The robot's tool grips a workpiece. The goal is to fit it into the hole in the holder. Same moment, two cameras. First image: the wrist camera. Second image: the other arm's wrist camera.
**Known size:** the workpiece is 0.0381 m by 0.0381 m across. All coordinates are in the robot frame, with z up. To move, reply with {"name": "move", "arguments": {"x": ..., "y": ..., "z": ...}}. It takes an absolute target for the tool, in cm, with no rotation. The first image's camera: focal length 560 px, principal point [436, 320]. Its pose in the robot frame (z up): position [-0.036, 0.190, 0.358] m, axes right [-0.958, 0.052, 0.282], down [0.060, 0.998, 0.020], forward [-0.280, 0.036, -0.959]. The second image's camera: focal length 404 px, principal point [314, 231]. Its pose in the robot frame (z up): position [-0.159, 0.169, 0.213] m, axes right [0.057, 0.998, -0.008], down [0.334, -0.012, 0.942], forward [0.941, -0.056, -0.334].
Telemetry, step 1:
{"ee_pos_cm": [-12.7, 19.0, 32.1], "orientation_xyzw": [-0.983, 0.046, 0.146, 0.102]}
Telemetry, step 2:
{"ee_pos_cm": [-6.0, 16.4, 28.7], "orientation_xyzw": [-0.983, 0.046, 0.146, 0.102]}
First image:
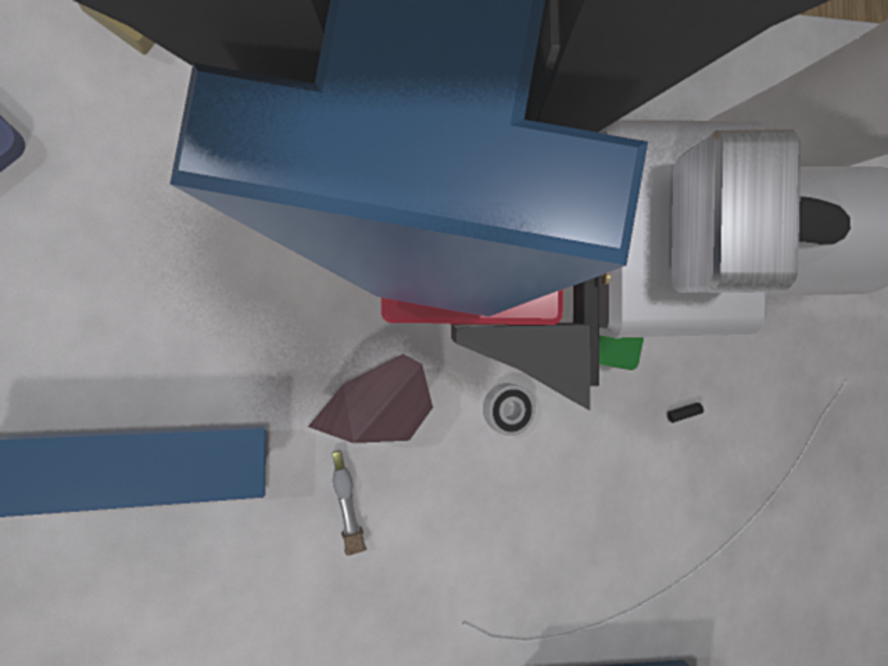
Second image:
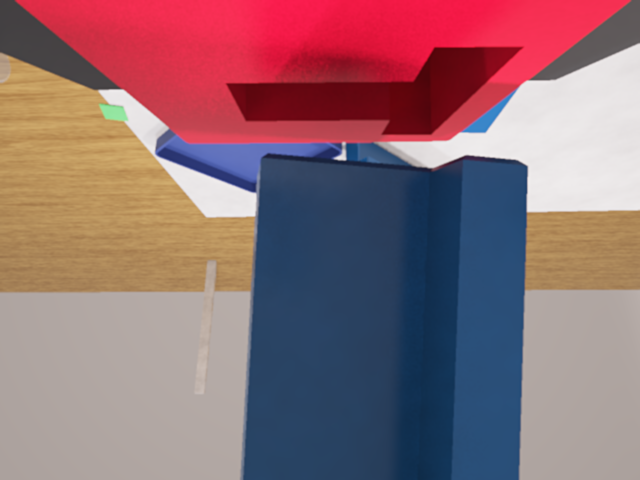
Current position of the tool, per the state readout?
[-6.0, 16.4, 28.7]

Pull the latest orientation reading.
[-0.983, 0.046, 0.146, 0.102]

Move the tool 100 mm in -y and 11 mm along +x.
{"name": "move", "arguments": {"x": -4.9, "y": 6.4, "z": 28.7}}
